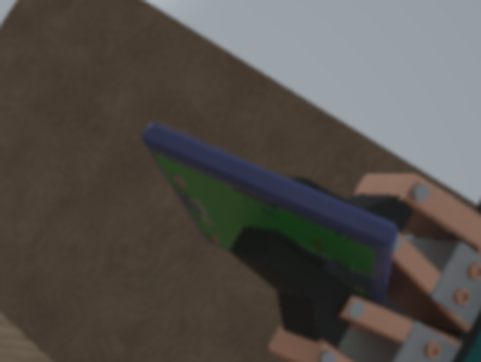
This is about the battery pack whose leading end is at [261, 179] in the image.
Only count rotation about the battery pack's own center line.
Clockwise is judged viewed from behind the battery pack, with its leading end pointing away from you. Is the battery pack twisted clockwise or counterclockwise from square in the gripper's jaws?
Clockwise
